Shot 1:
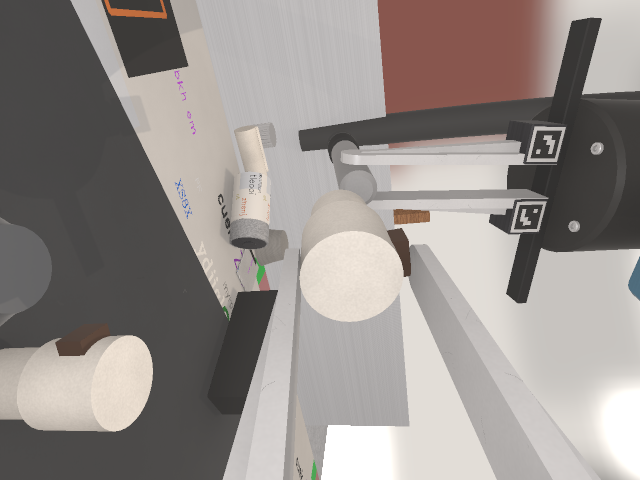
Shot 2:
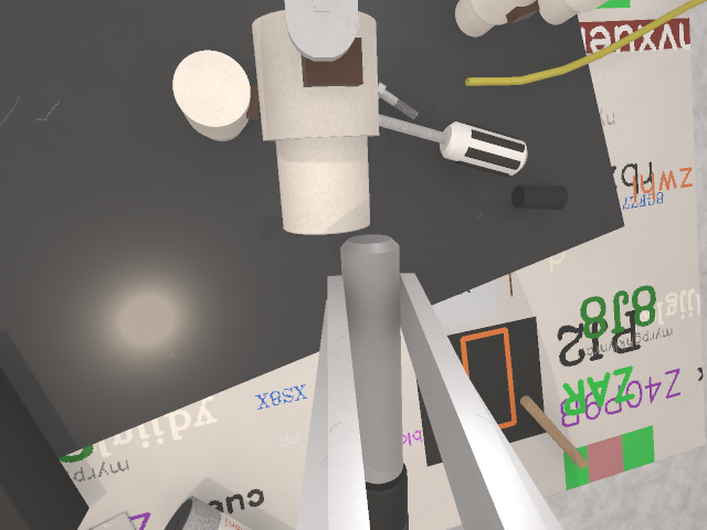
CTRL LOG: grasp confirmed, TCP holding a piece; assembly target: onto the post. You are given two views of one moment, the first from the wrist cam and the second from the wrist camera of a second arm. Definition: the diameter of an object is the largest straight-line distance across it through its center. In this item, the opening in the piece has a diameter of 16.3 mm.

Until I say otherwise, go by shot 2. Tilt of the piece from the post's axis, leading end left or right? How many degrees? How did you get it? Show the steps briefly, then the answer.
Leading end at (327,226)
30 mm back along its center line: (319,108)
If it were straight, that would be at (319,108)
The difference has a component of 0.0 px left
At about 3.99 px/mm, that's 0.0 / 3.99 = 0.0 mm
Its tail end leans asin(0.0 / 30) = 0° that way
=> 0°

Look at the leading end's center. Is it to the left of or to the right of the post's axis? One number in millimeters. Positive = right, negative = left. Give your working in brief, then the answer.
Leading end at (327,226), post at (369,238)
Gap along the axis ≈ 2.7 mm
Pushed straight on, it lands at (327,235)
Its miss has a component of 41.4 px left
Scale that way ≈ 3.79 px/mm
Offset = 41.4 / 3.79 = 10.9 mm
=> -10.9

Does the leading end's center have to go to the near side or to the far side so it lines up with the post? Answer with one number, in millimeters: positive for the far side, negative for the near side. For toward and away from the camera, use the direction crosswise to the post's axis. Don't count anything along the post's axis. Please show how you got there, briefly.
Shot 2: leading end at (327,226), post at (369,238)
Shot 1: leading end at (339,217), post at (358,190)
Let g be the gap along the axis, d the offset away from shot 2's camera, and s the offset to the right in shot 2
s ≈ -10.9 mm
In shot 2 it looks 3.9 mm out along the axis: 0.98 g + 0.21 d + 0.01 s = 3.9
In shot 1 it looks -10.8 mm across the axis (right is positive): -0.89 d + 0.45 s = -10.8
Solving: g = 2.7 mm, d = 6.6 mm
=> -6.6
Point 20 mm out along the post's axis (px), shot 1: (365,207)
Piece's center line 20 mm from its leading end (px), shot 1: (343,238)
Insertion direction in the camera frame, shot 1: [-0.03, -0.40, 0.92]
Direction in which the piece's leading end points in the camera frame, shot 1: [-0.03, -0.40, 0.92]
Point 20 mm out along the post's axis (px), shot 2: (366,158)
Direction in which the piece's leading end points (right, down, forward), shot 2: [0.04, 0.96, 0.26]
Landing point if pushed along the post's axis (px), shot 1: (339,215)
